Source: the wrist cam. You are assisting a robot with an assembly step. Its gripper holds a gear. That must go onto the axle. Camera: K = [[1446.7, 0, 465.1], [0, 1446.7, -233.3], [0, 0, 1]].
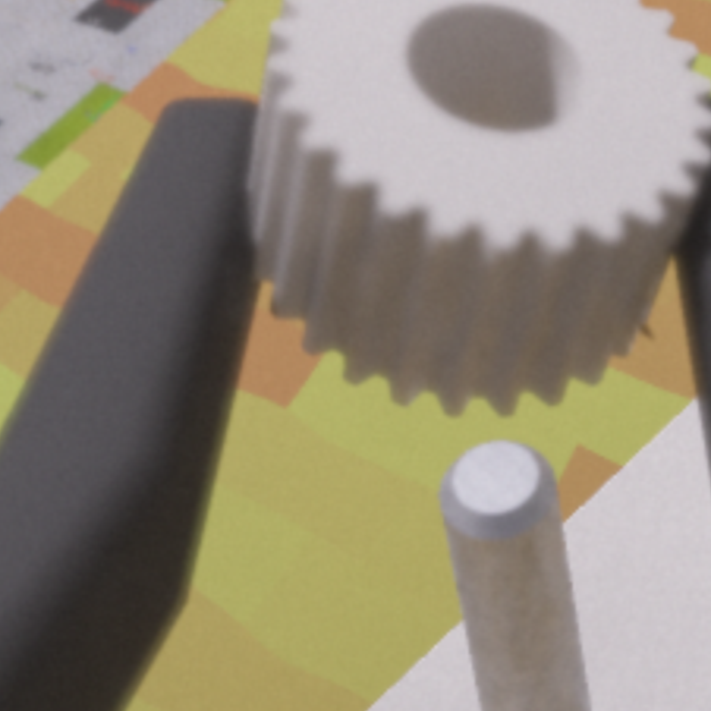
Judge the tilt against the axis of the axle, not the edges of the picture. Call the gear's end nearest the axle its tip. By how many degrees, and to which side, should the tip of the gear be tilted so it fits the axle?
17° to the right

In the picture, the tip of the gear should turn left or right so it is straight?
right

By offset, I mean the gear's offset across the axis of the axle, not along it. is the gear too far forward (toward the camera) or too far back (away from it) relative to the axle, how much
too far forward, 5.4 mm

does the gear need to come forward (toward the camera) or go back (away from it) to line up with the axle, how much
back, 5.4 mm

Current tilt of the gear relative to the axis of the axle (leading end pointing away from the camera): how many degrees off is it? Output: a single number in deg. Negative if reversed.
12

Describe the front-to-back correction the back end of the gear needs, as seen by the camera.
Leaning away from the camera
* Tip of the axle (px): [495, 476]
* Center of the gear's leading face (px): [452, 228]
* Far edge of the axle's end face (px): [489, 443]
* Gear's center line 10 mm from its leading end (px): [485, 103]
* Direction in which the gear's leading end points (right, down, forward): [-0.19, 0.84, 0.51]
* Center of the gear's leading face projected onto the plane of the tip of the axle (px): [507, 544]
